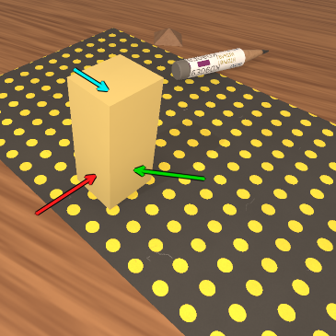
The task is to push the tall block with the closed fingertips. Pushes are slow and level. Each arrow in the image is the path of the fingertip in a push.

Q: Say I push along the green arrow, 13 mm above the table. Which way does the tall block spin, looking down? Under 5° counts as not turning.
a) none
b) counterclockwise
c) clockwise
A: b
